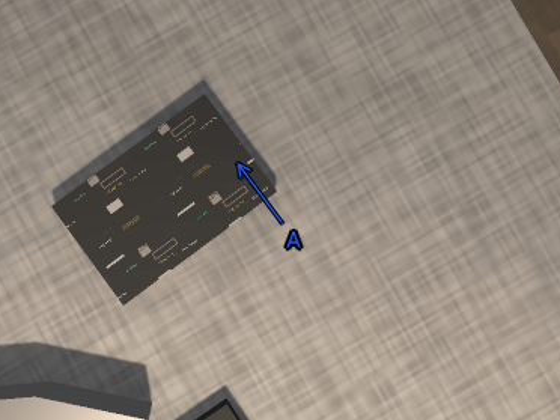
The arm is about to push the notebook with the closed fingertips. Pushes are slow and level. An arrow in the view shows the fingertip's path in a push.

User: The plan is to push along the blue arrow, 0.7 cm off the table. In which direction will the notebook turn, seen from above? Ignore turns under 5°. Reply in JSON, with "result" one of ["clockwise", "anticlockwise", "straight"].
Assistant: {"result": "anticlockwise"}
